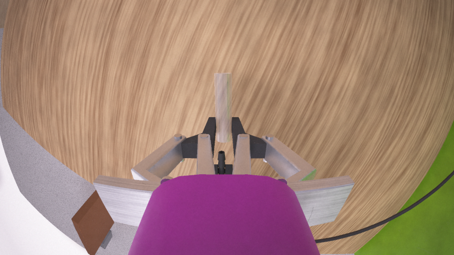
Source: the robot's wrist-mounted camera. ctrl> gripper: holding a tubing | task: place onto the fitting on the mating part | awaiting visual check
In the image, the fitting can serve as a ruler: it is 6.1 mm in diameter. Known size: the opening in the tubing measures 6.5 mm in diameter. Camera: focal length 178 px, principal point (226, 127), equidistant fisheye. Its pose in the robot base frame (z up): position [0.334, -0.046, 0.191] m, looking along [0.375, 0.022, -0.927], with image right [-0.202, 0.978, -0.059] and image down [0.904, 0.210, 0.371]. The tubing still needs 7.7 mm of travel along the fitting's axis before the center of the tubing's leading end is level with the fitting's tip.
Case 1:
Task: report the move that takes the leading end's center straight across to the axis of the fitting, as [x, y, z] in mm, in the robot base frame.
[0.5, -1.4, 6.2]
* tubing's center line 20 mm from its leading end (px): (223, 114)
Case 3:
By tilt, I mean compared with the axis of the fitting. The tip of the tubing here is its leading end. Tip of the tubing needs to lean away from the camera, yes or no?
Yes
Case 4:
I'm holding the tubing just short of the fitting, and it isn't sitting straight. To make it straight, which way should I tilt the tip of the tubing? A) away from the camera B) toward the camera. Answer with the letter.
A
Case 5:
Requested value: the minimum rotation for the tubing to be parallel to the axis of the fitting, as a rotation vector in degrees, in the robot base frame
[-1, 3, -1]
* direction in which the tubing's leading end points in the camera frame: [0.01, 0.94, 0.35]
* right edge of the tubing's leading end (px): (231, 139)
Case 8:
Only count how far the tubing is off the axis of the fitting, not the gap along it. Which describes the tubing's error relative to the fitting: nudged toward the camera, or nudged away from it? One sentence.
It's nudged away from the camera.
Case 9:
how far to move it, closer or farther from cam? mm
closer, 6.0 mm
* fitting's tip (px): (221, 152)
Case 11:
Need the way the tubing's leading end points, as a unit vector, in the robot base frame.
[0.98, 0.21, 0.03]
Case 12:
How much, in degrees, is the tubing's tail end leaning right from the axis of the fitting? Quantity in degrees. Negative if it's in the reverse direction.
-1
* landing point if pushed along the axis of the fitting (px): (224, 148)
